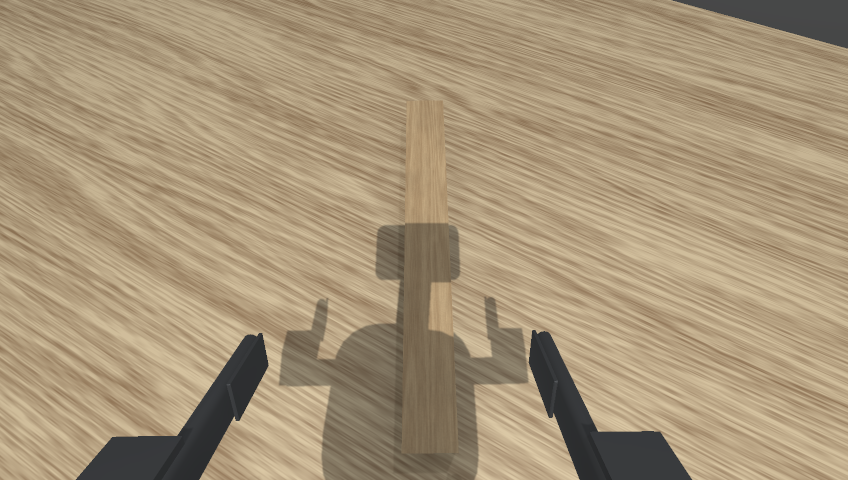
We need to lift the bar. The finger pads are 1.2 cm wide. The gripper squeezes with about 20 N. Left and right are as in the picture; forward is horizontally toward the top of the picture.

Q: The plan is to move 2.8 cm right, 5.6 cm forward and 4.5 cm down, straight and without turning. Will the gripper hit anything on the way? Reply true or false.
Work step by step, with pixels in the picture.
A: Path of the gripper's tip: (397, 347) to (467, 248)
Height above the table: 9.2 cm to 4.7 cm
Nothing is in the way.
Answer: false

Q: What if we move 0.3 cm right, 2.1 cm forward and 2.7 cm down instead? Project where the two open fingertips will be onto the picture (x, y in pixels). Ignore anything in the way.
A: (309, 308) and (516, 306)

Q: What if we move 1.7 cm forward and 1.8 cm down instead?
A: (292, 313) and (513, 310)
